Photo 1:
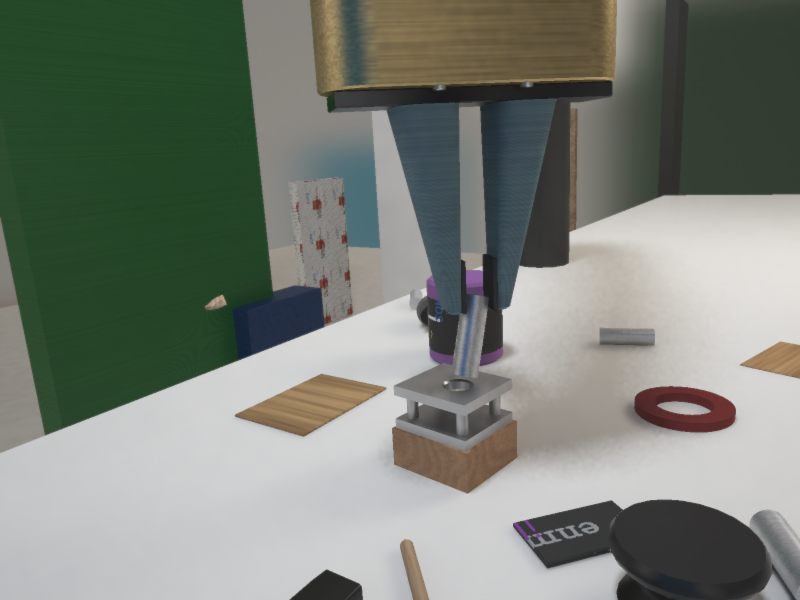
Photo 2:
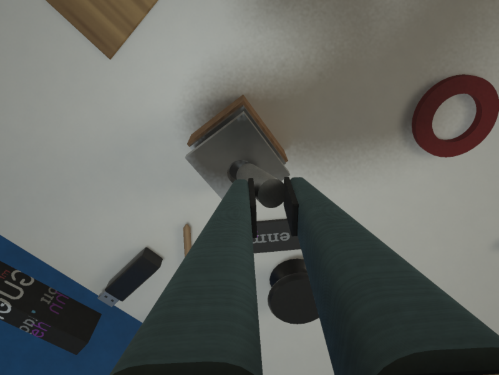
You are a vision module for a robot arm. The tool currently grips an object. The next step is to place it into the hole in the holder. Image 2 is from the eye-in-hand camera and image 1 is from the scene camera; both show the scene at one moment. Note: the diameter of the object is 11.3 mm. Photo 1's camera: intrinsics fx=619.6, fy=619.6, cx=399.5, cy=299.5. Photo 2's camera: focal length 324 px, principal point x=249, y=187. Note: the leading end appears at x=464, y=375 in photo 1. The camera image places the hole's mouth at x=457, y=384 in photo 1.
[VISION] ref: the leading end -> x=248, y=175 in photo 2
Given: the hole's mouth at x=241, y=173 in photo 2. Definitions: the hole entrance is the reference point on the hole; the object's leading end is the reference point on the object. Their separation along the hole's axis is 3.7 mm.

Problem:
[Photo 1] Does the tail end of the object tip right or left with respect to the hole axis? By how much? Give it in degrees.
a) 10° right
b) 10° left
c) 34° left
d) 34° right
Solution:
a
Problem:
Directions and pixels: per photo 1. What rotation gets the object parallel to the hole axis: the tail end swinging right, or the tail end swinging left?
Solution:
Left
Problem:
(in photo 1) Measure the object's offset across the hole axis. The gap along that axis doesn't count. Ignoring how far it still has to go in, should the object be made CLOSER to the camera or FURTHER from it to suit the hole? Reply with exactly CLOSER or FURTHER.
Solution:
CLOSER
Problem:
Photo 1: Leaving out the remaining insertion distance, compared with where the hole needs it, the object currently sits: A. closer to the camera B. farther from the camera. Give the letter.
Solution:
B
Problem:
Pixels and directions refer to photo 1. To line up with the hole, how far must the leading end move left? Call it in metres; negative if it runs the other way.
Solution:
0.0030
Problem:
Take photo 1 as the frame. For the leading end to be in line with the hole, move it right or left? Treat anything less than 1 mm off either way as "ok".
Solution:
Left
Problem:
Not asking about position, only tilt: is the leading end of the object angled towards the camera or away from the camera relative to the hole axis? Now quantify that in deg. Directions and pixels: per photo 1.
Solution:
15° towards
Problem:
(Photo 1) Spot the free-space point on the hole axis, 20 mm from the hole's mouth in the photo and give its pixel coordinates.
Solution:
x=456, y=339
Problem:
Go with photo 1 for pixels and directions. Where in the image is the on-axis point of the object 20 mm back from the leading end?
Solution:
x=471, y=328
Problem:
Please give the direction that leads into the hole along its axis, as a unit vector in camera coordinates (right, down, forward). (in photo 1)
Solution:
[0.05, 0.97, 0.23]
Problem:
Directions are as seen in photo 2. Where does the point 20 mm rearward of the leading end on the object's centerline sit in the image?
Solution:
x=260, y=184
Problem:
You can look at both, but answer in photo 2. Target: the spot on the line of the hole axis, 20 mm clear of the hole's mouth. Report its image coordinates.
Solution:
x=241, y=191
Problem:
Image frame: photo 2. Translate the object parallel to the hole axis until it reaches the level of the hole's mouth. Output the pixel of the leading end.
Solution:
x=247, y=172
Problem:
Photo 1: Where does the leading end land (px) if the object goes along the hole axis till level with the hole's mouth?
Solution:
x=464, y=383
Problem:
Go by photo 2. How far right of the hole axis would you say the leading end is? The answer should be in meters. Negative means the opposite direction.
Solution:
0.0032
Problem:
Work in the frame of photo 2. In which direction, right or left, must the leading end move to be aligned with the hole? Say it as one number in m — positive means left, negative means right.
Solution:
0.0032
